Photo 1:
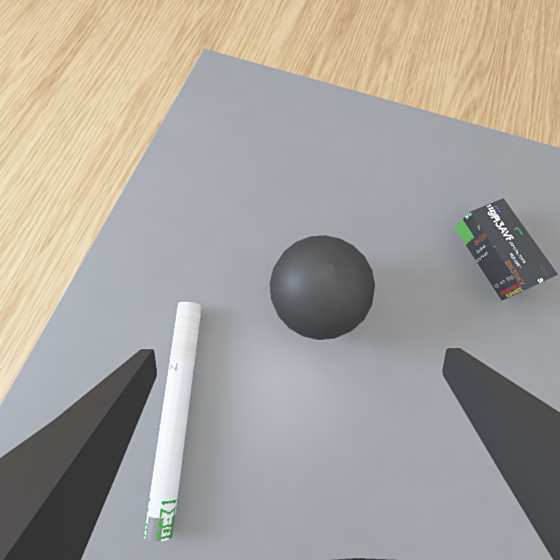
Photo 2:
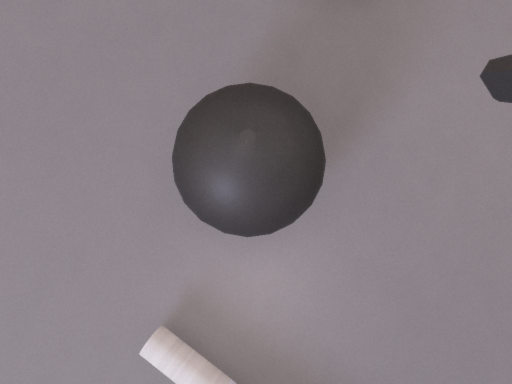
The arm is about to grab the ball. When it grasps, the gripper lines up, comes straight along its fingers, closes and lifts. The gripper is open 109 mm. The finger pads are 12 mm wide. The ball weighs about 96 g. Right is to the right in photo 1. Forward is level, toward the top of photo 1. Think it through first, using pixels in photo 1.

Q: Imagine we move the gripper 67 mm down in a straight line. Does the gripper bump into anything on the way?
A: Path of the gripper's tip: (300, 360) to (292, 376)
Height above the table: 121 mm to 54 mm
Nothing is in the way.
Answer: No
